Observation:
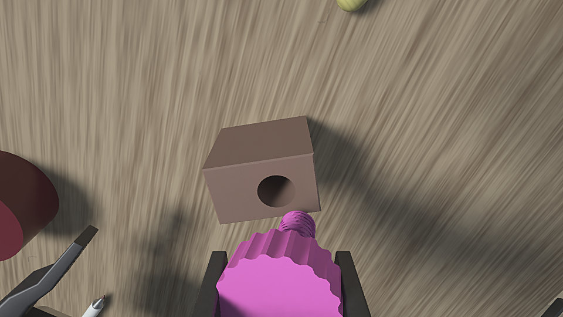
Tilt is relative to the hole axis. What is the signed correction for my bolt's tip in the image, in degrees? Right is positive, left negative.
-11°
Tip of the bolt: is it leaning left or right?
Right.
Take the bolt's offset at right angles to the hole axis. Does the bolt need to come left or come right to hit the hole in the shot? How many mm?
Left, 9.0 mm
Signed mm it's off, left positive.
-9.0 mm
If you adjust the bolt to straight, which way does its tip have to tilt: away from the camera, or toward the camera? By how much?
Toward the camera, 9 degrees
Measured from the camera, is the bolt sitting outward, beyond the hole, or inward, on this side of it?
Outward
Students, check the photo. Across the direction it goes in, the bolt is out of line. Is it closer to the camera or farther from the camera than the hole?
Farther
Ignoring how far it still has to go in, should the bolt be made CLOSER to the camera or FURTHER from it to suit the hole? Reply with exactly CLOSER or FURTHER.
CLOSER
